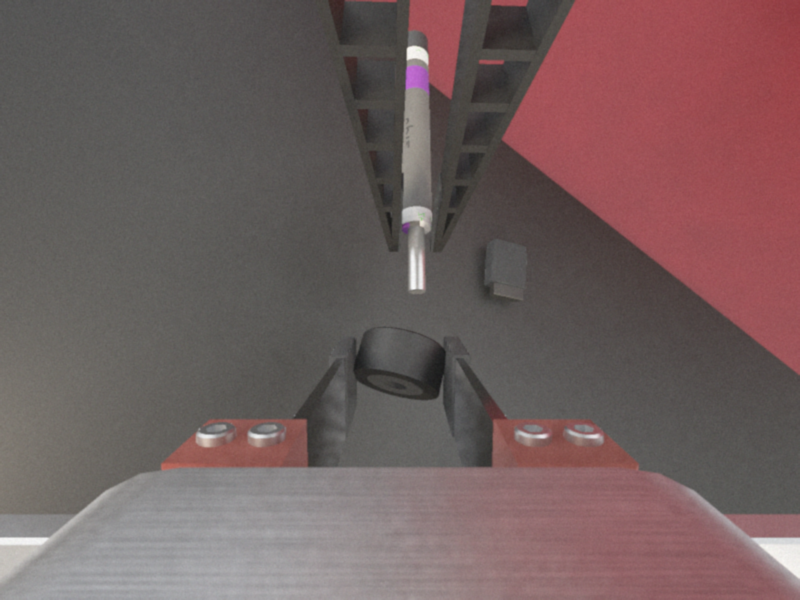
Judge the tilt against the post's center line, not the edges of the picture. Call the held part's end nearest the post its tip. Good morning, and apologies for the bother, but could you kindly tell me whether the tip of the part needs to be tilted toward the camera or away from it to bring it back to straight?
Toward
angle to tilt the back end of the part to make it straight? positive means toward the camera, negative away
-9°
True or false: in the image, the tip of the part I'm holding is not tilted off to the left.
True
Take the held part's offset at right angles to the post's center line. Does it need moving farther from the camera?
Yes.
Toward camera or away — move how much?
11.1 mm away from the camera.
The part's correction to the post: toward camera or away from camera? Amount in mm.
Away from camera, 11.1 mm.
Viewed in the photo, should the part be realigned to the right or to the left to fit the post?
Right
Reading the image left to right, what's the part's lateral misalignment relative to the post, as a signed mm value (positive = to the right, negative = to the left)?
-4.7 mm
